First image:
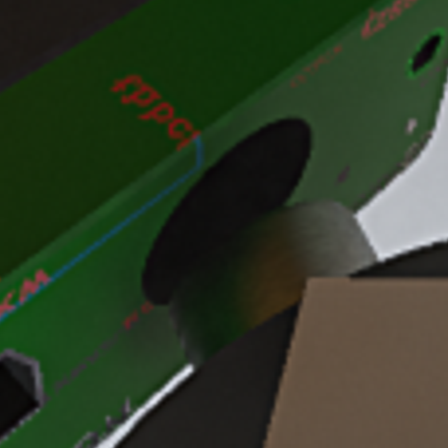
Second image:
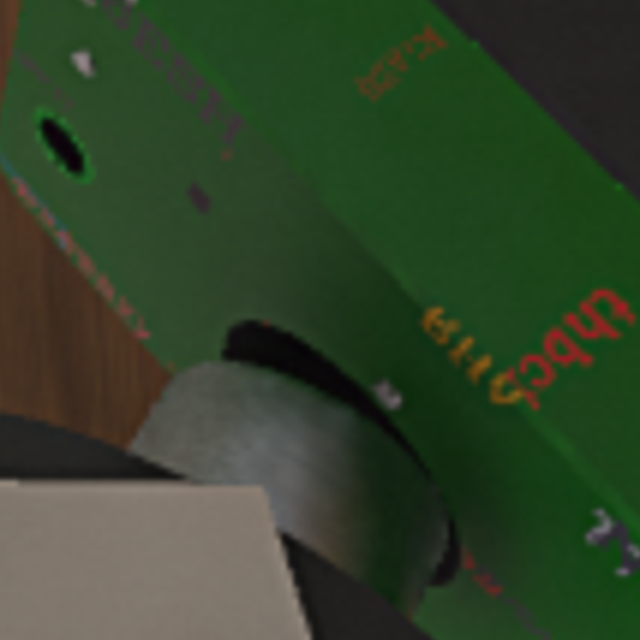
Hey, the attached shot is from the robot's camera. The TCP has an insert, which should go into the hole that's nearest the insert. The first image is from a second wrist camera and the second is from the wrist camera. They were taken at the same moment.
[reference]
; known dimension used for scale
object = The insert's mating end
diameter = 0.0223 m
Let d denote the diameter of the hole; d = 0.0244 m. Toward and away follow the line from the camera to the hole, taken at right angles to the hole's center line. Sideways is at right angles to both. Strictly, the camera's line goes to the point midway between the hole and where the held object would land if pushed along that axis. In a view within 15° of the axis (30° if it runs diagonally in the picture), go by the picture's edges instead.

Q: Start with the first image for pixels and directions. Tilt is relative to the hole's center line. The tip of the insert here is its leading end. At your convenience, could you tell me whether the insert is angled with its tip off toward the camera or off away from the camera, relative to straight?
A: Away
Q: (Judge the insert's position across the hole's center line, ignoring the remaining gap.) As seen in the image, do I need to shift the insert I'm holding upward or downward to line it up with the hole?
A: upward
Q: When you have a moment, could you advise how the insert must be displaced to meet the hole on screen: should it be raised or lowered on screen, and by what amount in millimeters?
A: Raised, 1.6 mm
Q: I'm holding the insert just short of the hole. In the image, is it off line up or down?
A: down
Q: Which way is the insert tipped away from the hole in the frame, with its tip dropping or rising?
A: rising
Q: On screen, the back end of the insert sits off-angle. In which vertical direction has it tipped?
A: Down
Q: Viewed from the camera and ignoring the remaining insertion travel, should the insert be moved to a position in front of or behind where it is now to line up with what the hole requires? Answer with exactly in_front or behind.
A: in_front
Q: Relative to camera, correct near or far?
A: Near
